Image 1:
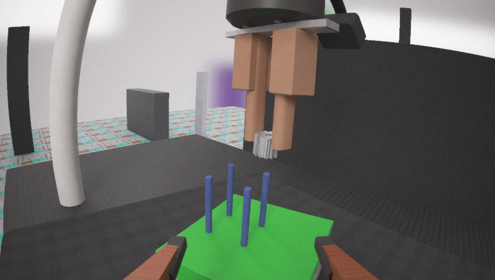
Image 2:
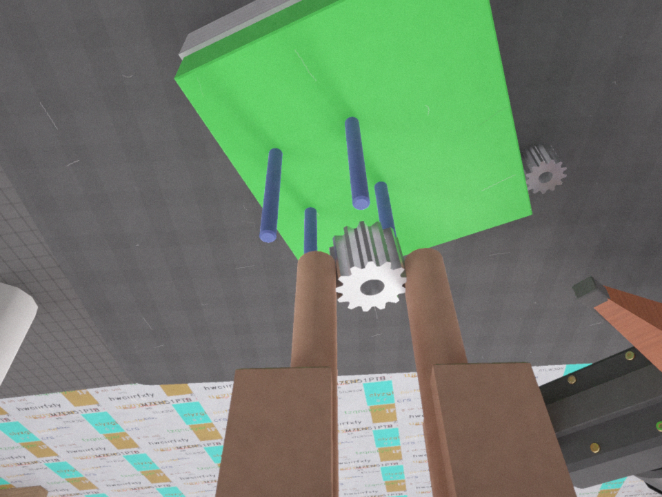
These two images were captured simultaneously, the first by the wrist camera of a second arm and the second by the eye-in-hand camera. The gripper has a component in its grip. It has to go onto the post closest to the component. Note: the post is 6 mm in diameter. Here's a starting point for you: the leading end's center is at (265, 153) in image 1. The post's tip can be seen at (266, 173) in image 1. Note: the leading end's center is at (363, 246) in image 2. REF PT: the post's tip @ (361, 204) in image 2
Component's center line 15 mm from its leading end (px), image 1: (267, 137)
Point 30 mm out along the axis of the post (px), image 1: (270, 139)
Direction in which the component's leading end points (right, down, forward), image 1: [-0.09, 0.94, 0.33]
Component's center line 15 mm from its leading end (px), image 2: (371, 282)
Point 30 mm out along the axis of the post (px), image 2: (368, 267)
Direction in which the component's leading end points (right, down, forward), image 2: [-0.10, -0.70, 0.70]
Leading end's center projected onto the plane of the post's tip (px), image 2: (359, 211)
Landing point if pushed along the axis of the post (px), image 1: (264, 173)
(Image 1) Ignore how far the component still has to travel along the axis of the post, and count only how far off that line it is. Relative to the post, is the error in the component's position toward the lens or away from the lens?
Toward the lens
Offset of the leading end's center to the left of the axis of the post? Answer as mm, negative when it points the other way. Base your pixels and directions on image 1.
2.4
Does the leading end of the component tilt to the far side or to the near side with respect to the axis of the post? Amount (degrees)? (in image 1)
Far side, 4 deg
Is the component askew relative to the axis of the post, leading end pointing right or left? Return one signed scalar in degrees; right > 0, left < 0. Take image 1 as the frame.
-2
